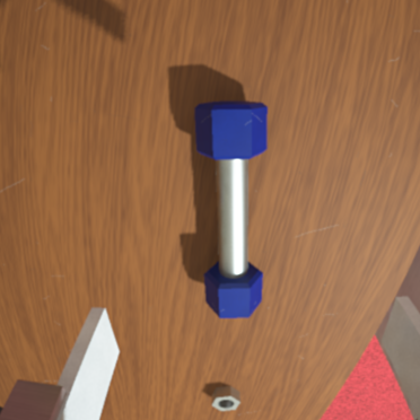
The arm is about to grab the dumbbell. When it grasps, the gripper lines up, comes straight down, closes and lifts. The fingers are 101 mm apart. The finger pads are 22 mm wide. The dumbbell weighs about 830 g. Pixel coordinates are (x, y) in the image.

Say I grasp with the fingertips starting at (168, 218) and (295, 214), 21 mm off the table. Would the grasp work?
Yes
